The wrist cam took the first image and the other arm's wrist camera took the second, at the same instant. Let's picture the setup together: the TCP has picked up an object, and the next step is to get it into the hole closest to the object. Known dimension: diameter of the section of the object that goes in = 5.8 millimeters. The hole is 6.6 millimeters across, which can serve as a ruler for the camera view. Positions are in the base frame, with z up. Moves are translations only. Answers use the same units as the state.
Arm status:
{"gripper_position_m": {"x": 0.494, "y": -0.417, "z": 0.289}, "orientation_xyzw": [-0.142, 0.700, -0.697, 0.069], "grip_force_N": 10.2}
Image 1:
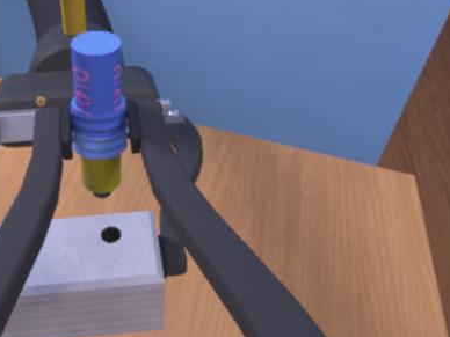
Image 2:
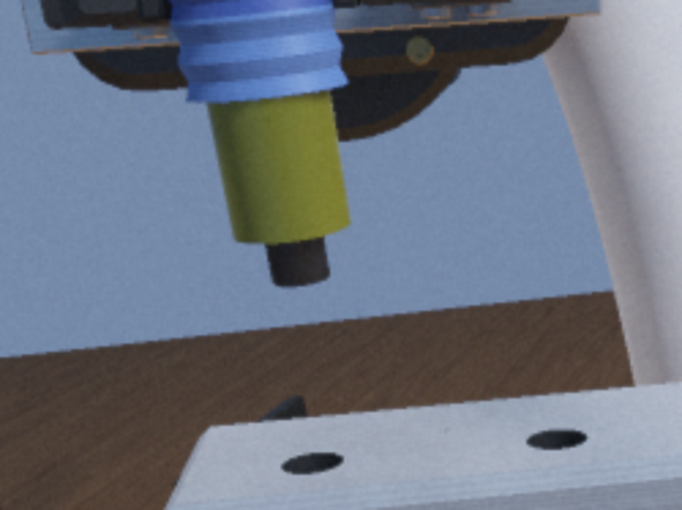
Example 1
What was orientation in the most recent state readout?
[-0.142, 0.700, -0.697, 0.069]
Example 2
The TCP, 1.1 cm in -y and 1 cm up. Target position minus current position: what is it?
{"x": 0.000, "y": -0.011, "z": 0.010}
